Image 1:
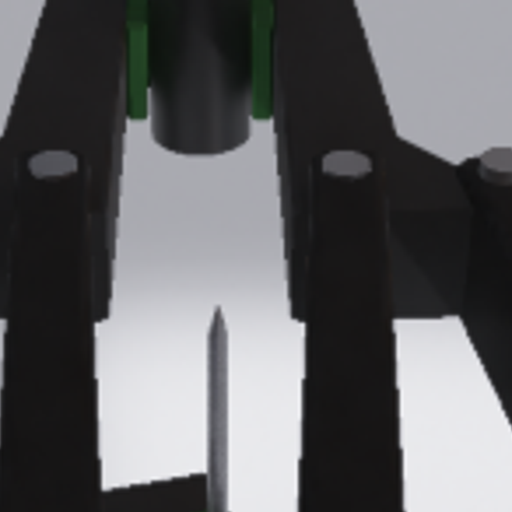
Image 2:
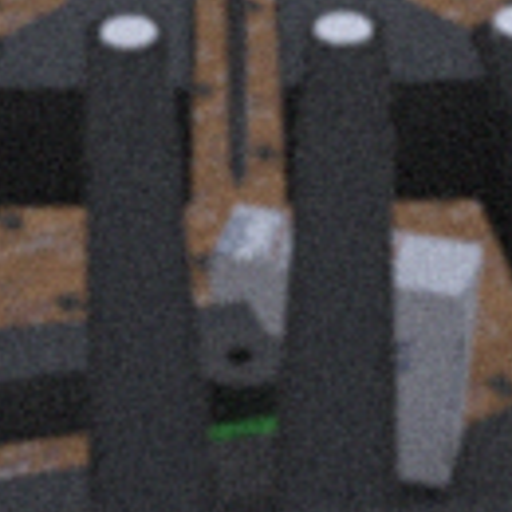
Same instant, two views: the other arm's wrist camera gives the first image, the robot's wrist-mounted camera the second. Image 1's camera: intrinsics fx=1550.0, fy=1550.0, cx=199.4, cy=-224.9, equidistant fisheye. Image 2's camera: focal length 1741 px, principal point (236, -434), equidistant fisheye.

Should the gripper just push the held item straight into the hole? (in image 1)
No. Swing the held item's rear end 2° away from the camera, pivoting on its tip. Shift the held item 2 mm left. Then push it straight in.

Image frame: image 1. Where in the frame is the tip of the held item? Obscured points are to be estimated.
(218, 305)

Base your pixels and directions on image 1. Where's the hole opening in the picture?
(201, 135)

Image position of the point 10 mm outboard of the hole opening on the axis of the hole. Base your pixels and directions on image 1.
(202, 205)

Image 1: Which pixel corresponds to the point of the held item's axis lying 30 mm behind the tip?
(217, 485)

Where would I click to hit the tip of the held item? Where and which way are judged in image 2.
(238, 190)

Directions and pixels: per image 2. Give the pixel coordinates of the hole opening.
(239, 354)

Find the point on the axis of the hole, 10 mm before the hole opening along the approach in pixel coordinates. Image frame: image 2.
(240, 295)

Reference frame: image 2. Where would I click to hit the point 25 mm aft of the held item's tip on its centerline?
(235, 18)

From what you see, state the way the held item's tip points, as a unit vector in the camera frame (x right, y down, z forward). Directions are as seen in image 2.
[0.01, 0.96, 0.29]

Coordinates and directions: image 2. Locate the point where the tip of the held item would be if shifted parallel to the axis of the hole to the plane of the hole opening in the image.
(235, 345)

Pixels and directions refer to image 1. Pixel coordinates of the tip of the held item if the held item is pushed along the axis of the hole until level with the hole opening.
(216, 134)
